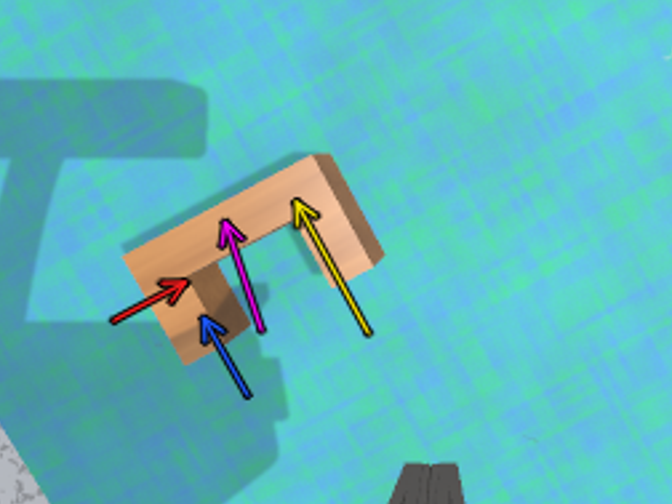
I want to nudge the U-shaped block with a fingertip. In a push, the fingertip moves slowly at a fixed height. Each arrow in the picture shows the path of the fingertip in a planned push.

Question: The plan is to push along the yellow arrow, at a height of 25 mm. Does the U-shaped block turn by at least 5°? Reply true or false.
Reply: true
